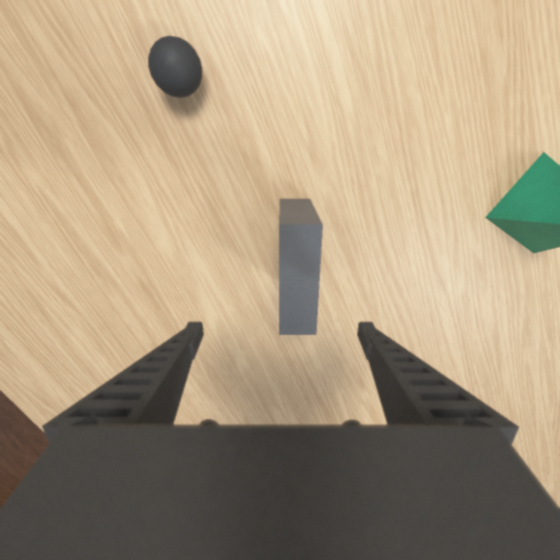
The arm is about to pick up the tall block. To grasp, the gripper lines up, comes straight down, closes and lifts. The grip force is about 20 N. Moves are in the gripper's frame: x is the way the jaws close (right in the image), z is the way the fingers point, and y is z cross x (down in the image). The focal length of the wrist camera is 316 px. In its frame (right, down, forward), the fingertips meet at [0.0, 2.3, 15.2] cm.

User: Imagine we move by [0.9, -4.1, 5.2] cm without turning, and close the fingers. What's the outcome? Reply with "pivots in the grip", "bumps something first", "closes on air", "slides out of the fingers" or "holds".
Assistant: holds
